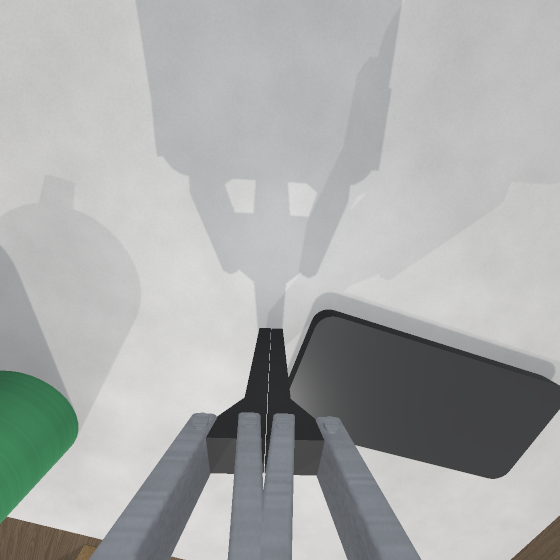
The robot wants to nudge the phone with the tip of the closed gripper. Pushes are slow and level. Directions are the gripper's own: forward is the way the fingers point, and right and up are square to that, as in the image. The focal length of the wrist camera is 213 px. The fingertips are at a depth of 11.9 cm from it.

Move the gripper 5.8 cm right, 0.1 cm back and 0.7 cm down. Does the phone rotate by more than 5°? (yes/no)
yes

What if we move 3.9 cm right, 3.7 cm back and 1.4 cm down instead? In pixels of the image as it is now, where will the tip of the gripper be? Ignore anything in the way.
[357, 428]

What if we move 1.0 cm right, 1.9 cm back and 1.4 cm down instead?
[288, 391]
